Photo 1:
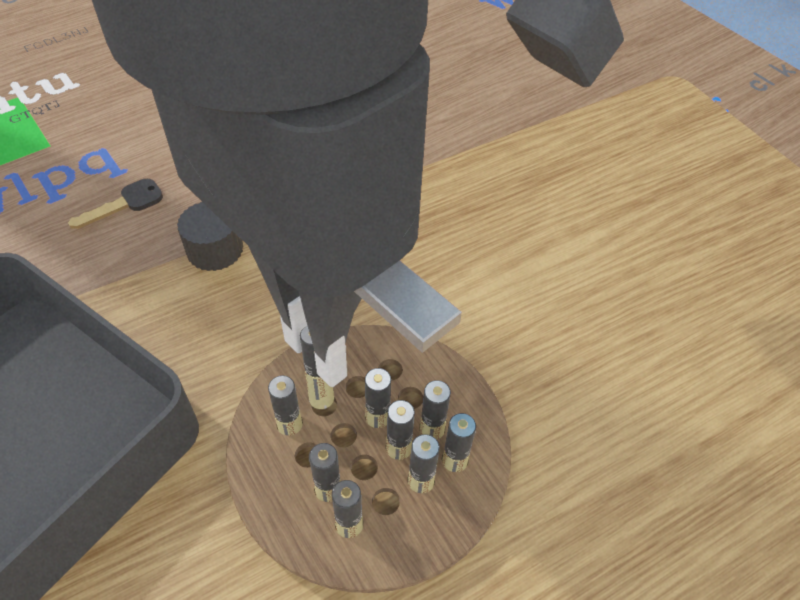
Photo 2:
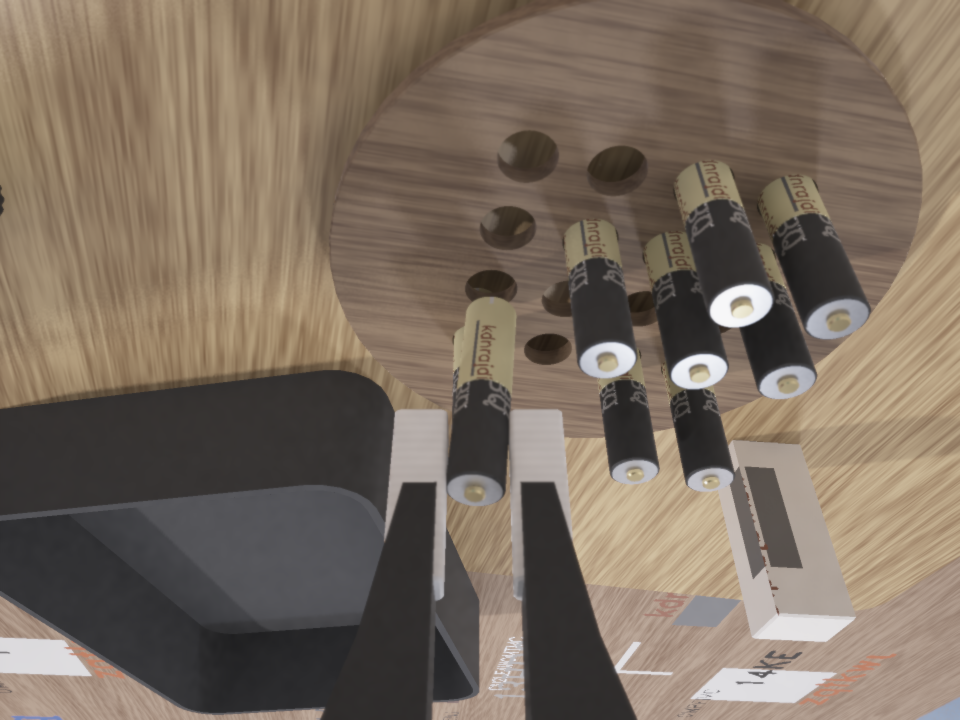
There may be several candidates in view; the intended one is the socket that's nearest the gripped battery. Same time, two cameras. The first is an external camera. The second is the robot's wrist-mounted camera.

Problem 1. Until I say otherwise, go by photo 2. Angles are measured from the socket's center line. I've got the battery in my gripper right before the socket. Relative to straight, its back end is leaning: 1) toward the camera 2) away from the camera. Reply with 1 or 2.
1
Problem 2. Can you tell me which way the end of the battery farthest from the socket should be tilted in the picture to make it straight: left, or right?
Right
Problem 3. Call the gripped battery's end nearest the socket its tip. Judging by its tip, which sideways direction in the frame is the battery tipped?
Right
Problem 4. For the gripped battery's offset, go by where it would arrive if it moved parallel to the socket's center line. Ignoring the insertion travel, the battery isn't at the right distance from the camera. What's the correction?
Bring it closer to the camera.
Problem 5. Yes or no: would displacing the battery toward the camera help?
Yes
